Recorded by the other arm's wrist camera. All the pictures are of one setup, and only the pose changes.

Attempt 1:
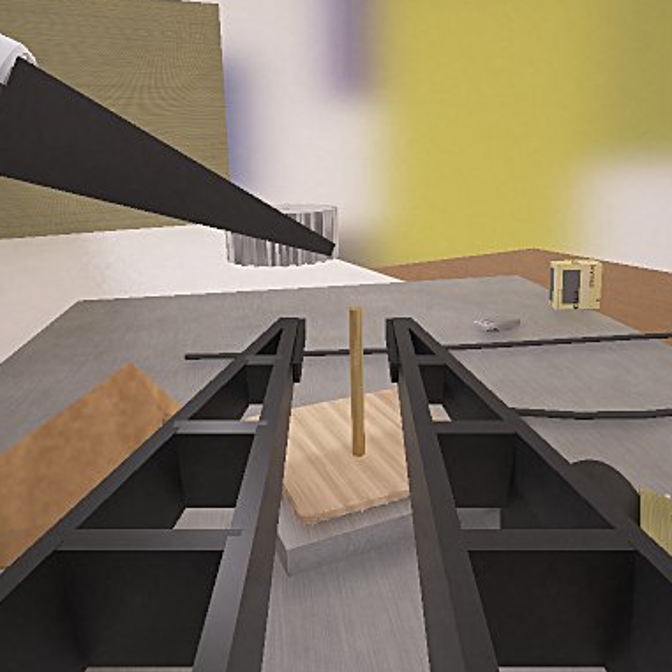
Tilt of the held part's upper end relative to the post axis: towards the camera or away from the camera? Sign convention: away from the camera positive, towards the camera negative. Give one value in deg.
0

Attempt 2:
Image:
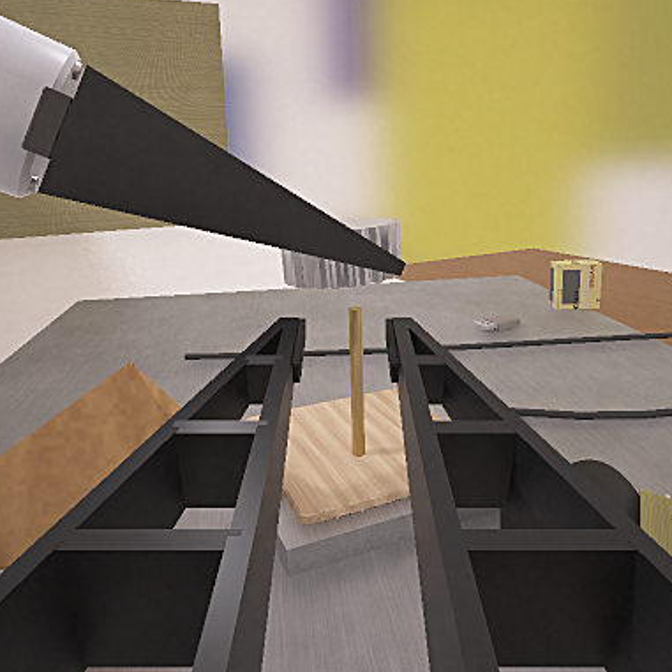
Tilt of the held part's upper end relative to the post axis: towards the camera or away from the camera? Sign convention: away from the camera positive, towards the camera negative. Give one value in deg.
1

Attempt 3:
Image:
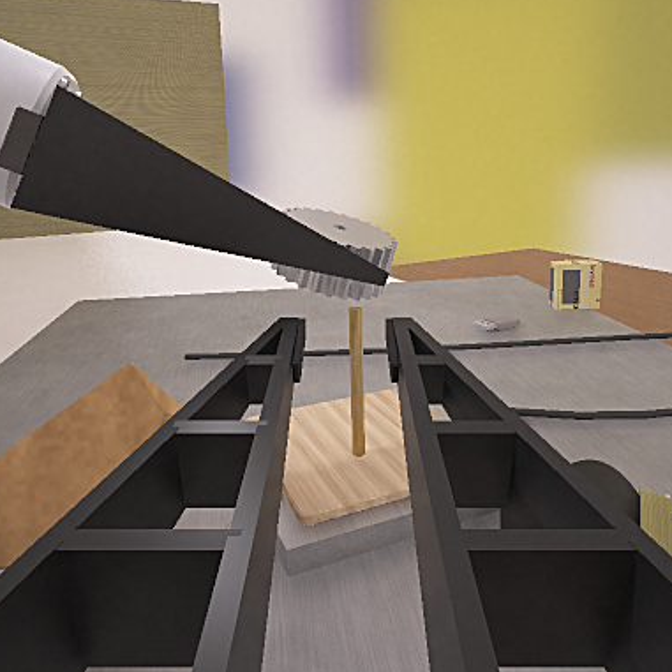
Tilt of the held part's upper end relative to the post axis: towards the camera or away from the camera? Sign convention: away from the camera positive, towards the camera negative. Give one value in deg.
-8

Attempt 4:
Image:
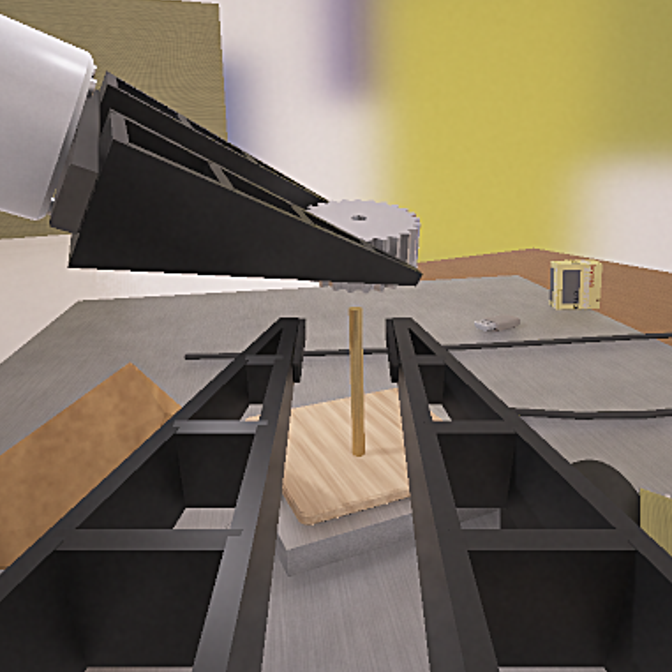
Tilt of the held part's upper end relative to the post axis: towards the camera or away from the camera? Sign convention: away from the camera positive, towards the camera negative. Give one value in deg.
-13

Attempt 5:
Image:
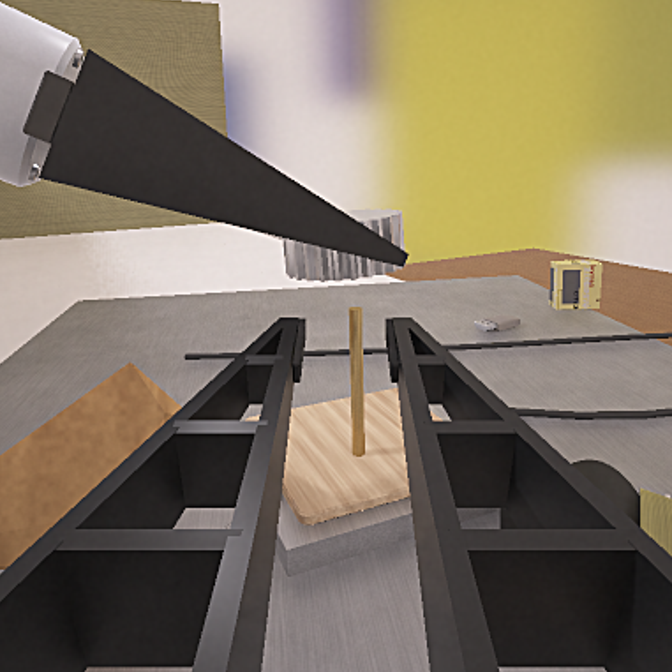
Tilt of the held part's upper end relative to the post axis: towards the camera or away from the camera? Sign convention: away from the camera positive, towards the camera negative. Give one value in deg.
0

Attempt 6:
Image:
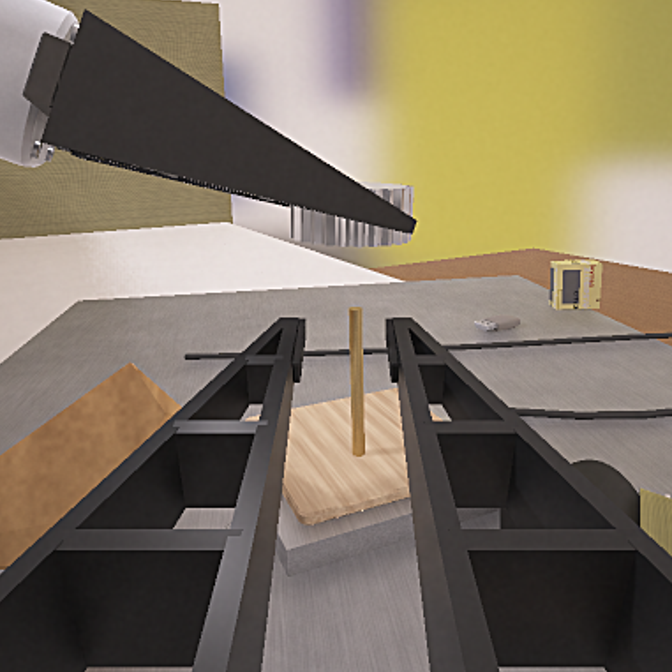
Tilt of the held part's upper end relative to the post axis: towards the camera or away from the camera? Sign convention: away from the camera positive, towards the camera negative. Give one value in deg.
-1

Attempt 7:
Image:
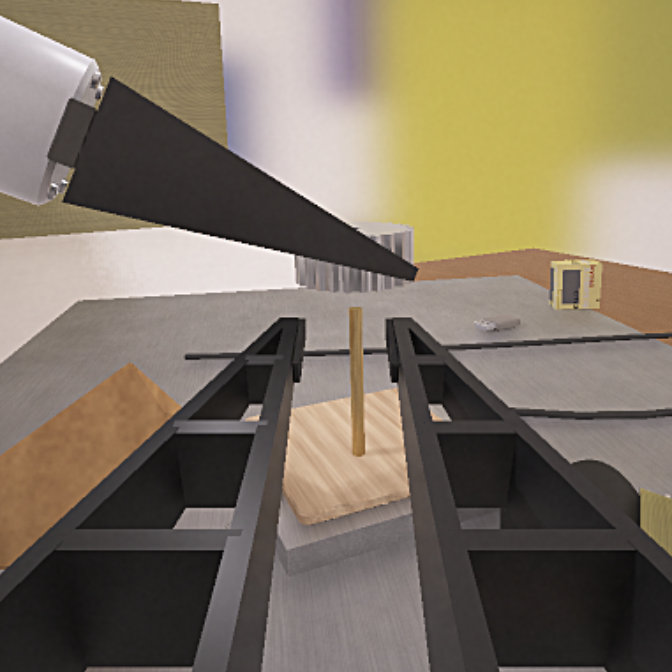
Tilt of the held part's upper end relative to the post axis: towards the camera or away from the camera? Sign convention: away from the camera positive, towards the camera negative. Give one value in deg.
0
